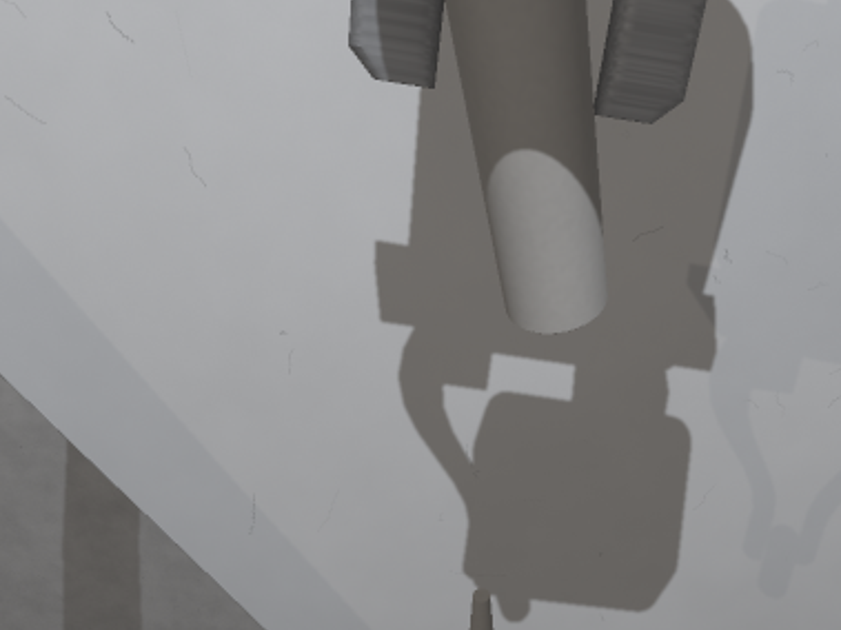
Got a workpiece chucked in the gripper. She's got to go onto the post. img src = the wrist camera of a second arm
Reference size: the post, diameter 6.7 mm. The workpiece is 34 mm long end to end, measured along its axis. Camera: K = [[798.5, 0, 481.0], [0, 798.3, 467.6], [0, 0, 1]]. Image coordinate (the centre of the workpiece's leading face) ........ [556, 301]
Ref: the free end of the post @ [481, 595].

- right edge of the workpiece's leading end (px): [607, 296]
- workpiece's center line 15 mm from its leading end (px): [537, 162]
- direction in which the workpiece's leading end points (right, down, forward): [0.18, 0.63, 0.75]
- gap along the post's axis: 31.1 mm
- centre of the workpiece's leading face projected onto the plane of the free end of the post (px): [541, 526]
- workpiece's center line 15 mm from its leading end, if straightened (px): [566, 146]
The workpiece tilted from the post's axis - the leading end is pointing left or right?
right
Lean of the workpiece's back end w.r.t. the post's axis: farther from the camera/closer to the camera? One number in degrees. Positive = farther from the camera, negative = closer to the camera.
-10.5
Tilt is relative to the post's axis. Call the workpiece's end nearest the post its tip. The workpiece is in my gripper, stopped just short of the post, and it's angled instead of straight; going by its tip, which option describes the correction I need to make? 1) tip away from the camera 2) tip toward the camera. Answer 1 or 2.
2
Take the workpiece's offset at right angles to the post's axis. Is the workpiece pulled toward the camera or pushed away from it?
pushed
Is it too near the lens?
No
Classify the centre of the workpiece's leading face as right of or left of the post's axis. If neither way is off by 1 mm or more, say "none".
right
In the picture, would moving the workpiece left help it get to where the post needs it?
Yes
